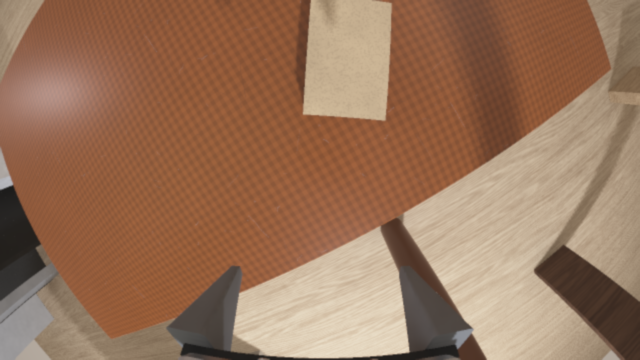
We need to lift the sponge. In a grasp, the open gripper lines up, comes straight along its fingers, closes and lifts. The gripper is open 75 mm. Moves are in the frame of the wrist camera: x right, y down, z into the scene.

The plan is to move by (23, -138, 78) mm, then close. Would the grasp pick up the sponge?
Yes
